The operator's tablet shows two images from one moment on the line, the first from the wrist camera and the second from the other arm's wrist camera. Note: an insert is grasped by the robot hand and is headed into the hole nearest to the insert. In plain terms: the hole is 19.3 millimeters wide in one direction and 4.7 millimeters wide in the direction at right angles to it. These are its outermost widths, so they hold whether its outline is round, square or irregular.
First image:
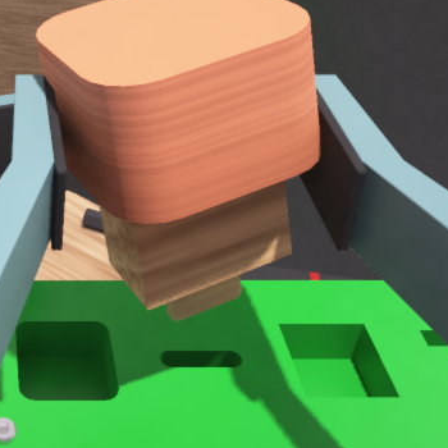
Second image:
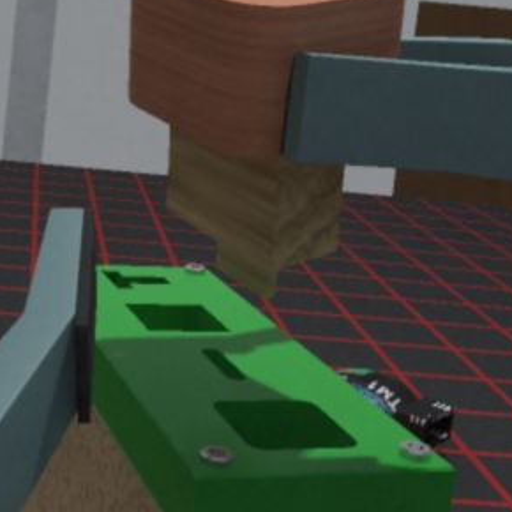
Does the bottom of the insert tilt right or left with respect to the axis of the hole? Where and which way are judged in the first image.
Right

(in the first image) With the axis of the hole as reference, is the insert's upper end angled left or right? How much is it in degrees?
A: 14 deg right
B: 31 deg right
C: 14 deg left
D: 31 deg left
C

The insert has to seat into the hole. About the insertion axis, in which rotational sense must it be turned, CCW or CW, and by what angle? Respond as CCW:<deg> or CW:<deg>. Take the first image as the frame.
CW:18

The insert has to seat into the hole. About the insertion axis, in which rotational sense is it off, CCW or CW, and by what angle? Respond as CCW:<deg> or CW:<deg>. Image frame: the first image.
CCW:18

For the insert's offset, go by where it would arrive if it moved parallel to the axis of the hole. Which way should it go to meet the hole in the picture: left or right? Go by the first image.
Right

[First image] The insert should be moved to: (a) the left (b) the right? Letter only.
b

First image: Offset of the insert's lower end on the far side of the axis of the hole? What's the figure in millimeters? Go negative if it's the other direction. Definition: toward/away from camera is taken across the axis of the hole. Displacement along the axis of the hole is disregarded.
-2.4

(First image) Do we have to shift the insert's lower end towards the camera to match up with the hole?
No

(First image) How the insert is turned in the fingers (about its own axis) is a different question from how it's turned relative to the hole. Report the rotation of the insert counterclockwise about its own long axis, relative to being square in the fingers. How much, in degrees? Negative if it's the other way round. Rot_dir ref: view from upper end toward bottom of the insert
17

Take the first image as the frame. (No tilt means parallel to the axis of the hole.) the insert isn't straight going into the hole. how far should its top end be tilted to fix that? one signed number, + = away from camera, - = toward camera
-4°

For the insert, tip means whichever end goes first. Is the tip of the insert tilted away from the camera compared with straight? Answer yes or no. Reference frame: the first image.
no
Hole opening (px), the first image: (200, 358)
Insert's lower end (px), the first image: (205, 304)
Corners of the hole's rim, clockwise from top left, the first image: (158, 350), (238, 350), (243, 367), (162, 367)
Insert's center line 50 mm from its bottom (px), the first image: (177, 107)
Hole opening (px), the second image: (223, 363)
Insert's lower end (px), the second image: (244, 280)
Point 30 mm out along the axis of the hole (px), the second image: (239, 231)
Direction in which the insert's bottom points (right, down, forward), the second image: [-0.03, 0.94, 0.34]
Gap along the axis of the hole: 19.6 mm
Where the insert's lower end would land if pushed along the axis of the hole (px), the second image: (234, 366)
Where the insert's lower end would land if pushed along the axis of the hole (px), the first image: (195, 365)

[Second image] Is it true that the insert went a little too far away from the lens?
No

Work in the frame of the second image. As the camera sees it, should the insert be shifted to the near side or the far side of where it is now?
the far side
